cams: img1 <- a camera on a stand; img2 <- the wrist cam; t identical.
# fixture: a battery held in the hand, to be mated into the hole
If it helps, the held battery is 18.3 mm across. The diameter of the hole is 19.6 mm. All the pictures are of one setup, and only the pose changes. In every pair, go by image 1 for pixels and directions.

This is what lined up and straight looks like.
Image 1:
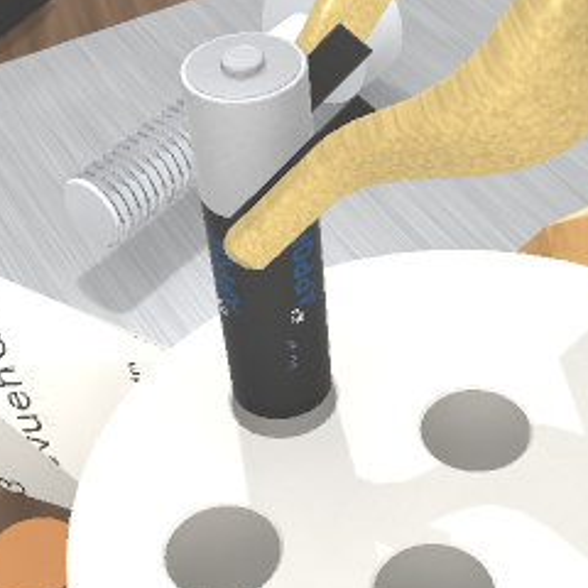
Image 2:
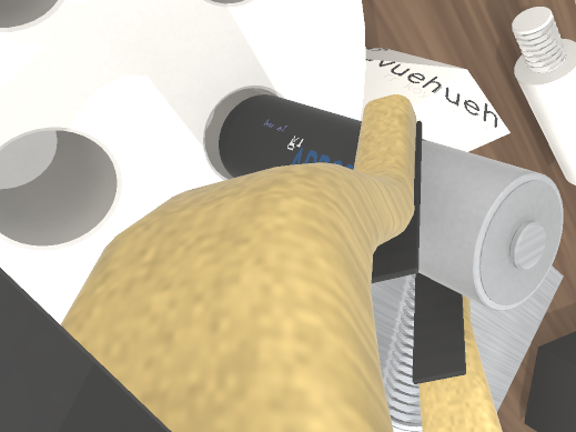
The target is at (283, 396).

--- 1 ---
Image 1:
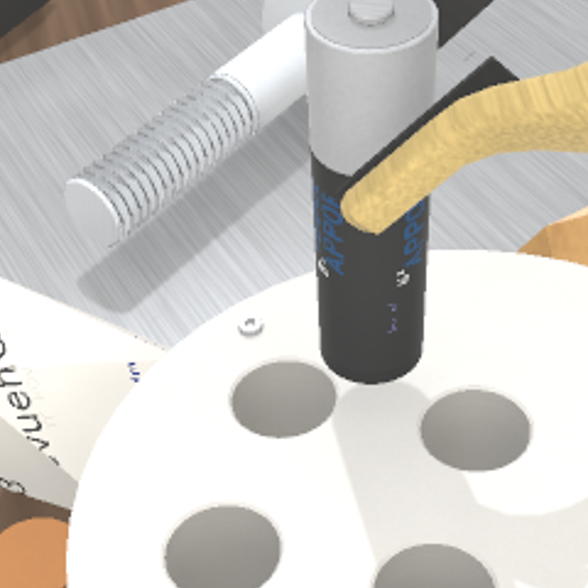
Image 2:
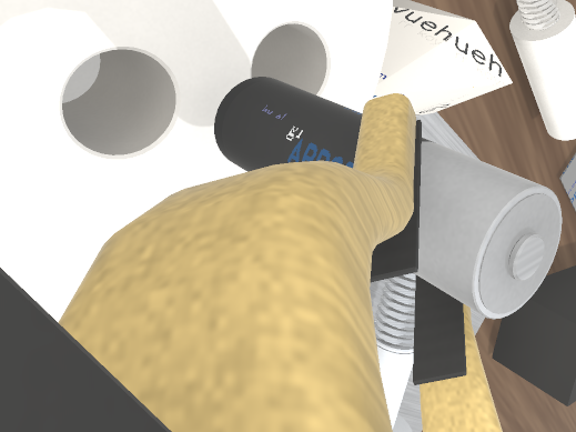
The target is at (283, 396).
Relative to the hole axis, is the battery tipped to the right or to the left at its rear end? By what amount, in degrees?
1° right

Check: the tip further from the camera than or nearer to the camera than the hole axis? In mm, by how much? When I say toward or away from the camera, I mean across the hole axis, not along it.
0 mm

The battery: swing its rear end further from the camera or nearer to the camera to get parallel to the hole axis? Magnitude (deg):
2° further

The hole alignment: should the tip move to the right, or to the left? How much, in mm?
17 mm left

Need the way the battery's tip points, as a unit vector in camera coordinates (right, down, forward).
[0.04, 0.63, 0.78]

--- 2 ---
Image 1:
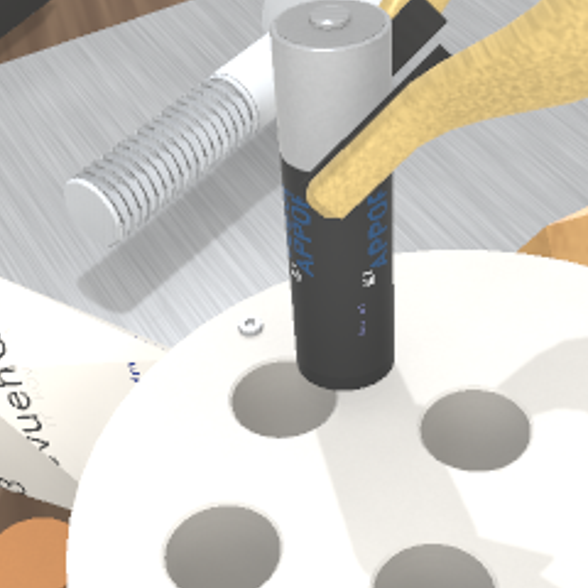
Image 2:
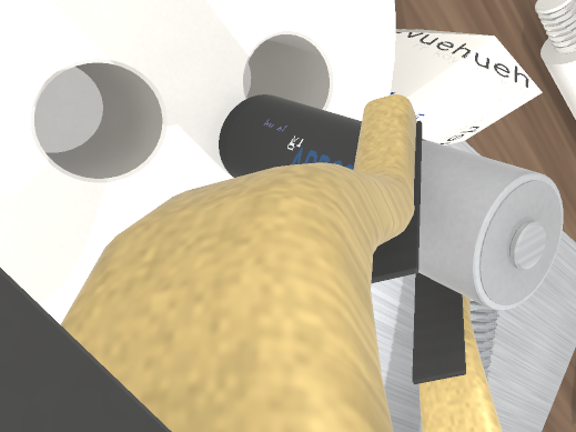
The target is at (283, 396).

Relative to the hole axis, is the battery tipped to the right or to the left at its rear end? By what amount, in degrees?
1° right

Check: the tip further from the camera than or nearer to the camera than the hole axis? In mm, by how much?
6 mm further

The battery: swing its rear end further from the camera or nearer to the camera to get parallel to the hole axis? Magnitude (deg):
6° nearer

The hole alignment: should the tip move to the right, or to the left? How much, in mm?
12 mm left

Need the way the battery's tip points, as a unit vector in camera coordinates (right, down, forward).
[0.06, 0.72, 0.69]

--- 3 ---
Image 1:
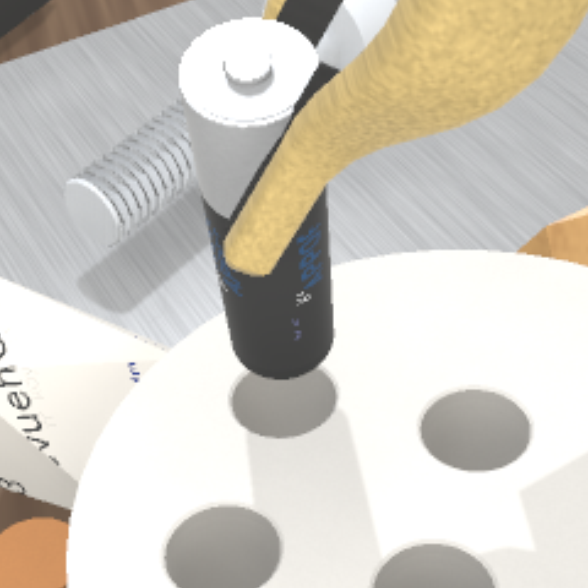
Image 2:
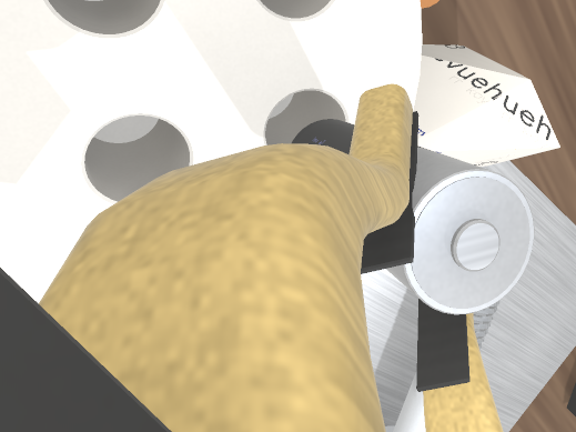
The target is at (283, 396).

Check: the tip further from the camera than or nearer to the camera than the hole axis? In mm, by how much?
1 mm further

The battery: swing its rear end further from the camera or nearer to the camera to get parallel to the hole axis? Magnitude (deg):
15° further

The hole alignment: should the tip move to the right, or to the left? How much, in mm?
1 mm left

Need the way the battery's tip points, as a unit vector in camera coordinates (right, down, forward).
[0.05, 0.43, 0.90]

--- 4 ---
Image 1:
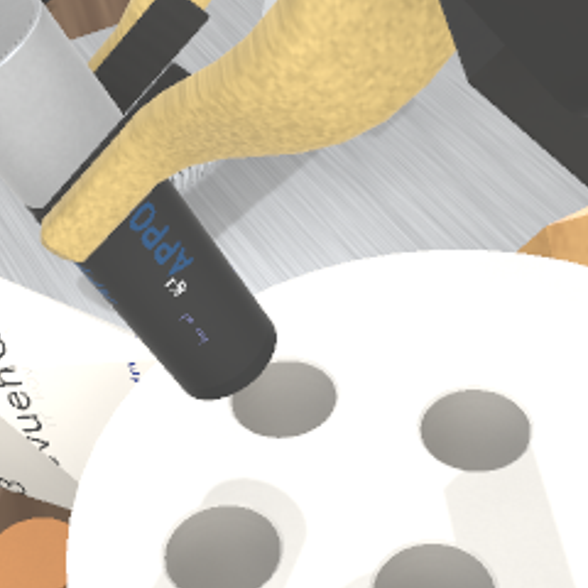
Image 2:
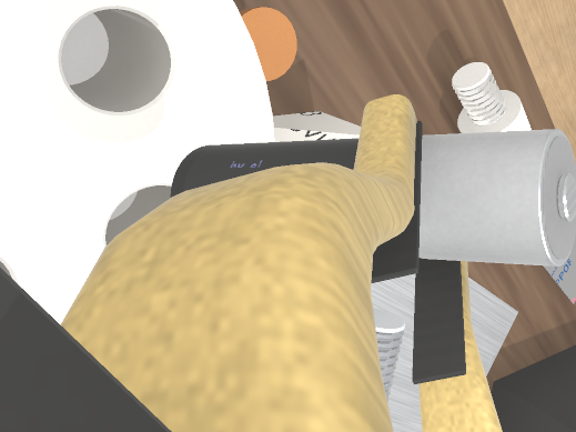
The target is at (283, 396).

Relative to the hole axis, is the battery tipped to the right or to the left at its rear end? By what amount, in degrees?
22° left

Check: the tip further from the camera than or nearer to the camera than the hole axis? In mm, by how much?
11 mm nearer

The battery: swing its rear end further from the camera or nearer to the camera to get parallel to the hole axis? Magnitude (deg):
0°

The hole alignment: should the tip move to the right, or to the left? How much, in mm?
9 mm right

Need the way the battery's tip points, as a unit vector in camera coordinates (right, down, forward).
[0.43, 0.55, 0.72]

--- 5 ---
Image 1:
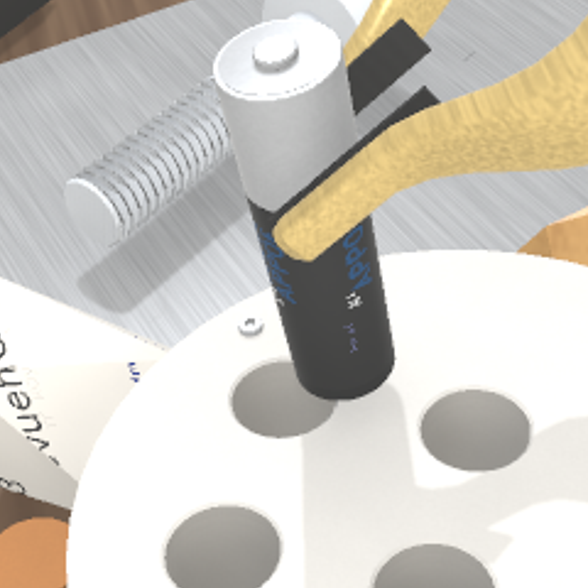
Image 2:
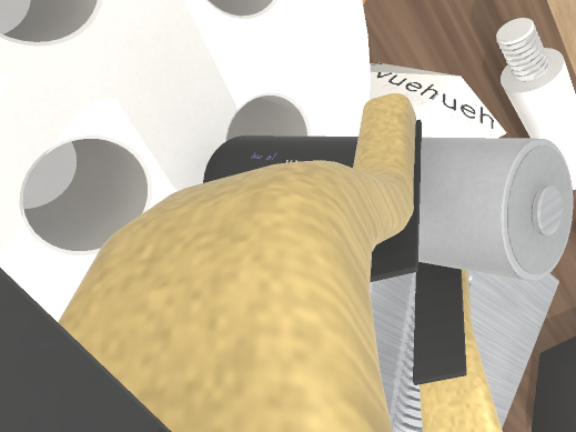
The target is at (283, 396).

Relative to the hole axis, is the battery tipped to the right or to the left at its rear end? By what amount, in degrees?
6° left

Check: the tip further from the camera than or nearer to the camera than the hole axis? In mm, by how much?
0 mm

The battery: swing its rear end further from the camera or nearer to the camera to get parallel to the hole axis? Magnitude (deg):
4° further

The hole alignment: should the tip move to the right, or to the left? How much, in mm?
12 mm left

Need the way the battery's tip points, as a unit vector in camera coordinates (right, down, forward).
[0.17, 0.58, 0.79]
